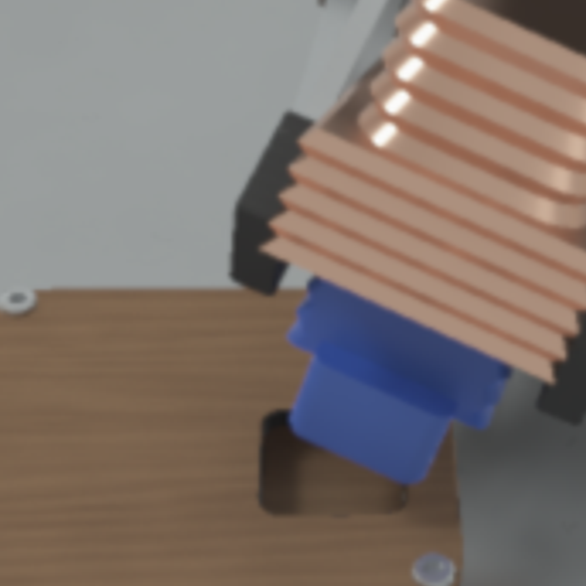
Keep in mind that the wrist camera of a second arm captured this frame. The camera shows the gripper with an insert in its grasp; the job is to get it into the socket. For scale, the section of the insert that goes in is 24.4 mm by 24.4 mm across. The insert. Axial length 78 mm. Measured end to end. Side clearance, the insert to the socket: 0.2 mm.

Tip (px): [369, 426]
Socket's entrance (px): [332, 459]
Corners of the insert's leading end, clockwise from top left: [326, 367], [445, 422], [415, 489], [286, 430]
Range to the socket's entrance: 26.2 cm
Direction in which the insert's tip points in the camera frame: [-0.37, 0.78, 0.50]
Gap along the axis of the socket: 10.9 mm
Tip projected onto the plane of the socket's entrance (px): [368, 469]
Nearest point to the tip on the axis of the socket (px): [332, 416]

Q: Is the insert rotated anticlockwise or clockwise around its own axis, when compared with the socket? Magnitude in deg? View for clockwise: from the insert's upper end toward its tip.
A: Clockwise, 19°

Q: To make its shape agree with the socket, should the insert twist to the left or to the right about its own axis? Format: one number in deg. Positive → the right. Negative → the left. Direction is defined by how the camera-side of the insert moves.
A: 19

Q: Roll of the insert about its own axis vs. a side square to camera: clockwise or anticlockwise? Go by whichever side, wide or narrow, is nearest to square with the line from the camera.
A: Clockwise

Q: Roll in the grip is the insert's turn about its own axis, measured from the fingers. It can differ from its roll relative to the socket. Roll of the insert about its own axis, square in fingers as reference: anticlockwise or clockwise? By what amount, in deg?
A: Clockwise, 1°

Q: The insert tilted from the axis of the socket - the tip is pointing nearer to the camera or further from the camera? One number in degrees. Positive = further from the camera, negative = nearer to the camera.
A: -11

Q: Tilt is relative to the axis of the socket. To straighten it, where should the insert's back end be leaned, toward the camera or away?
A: It should be leaned toward the camera.

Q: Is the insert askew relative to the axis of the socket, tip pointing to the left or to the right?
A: Left

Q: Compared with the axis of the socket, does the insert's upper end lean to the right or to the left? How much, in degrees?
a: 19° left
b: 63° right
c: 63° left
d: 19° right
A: d
